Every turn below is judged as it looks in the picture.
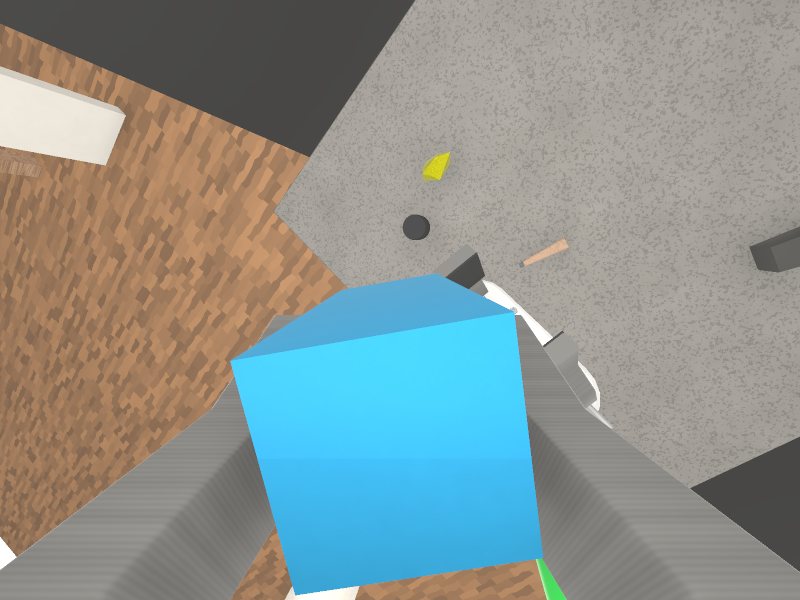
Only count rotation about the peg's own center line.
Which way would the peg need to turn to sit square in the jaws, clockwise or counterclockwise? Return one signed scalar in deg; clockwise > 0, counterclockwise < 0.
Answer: +10
